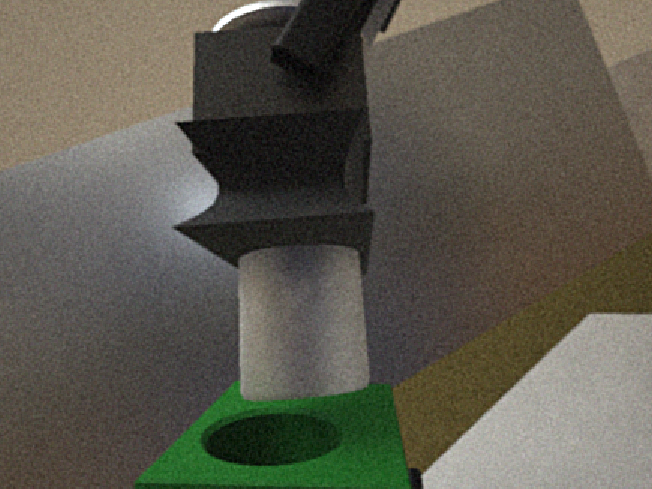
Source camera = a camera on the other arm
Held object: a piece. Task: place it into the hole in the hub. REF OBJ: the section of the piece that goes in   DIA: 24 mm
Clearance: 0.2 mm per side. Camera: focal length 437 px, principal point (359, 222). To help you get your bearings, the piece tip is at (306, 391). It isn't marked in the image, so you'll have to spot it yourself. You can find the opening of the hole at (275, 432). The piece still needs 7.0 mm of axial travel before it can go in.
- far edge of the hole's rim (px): (278, 408)
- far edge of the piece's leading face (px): (305, 386)
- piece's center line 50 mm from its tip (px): (294, 147)
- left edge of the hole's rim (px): (207, 434)
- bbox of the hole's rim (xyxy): [206, 408, 341, 463]
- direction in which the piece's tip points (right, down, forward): [0.08, 0.96, -0.27]
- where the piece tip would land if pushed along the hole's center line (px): (305, 430)

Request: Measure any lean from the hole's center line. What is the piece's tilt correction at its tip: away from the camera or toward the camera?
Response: The tip needs 12° away from the camera.

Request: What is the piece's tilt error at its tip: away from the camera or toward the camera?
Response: The tip is off by 12° toward the camera.

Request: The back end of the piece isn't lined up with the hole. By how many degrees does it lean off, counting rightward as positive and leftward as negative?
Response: -4°

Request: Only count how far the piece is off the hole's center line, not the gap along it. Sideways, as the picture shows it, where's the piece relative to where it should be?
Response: Too far right

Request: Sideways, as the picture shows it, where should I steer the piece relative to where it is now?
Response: Further left
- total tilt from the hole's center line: 13 degrees
